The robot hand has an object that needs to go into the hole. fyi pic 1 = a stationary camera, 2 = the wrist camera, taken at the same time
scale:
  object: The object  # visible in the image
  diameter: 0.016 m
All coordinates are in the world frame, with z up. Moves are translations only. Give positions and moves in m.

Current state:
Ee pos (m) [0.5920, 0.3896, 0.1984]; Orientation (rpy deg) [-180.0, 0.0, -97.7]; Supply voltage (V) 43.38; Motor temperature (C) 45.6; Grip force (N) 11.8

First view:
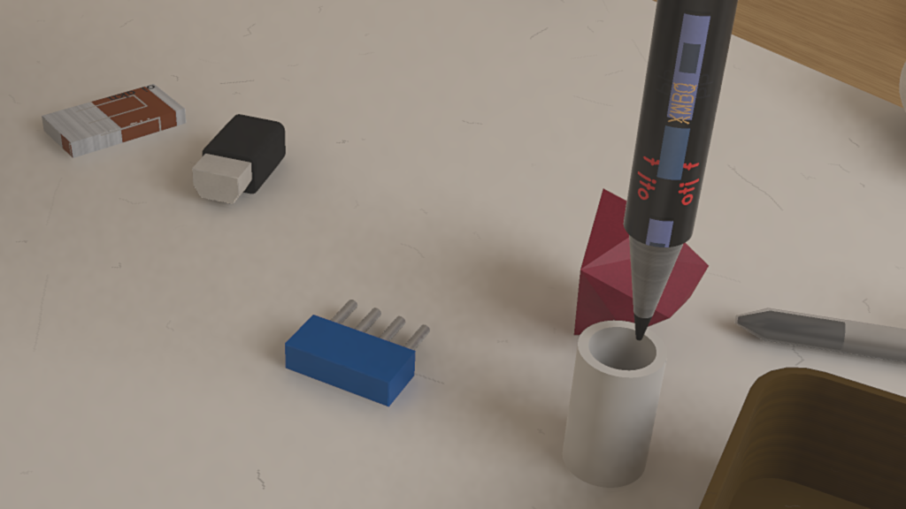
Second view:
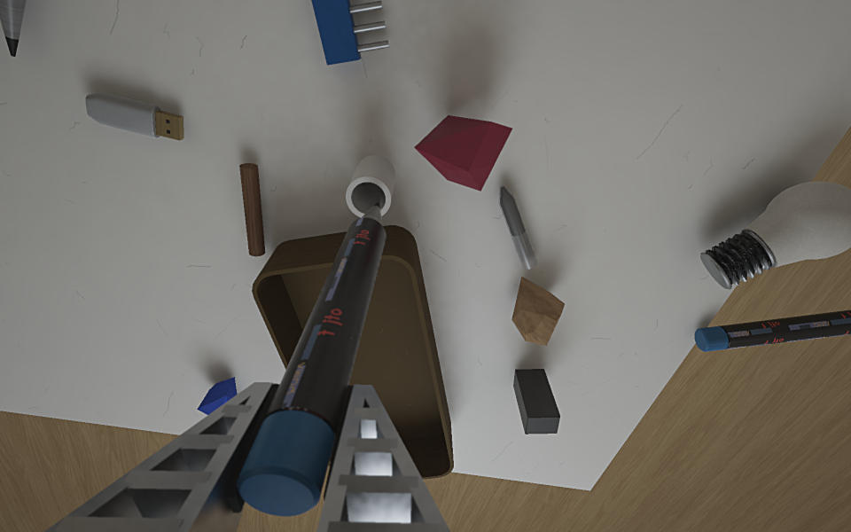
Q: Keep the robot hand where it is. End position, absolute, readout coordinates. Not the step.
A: [0.5920, 0.3896, 0.1984]
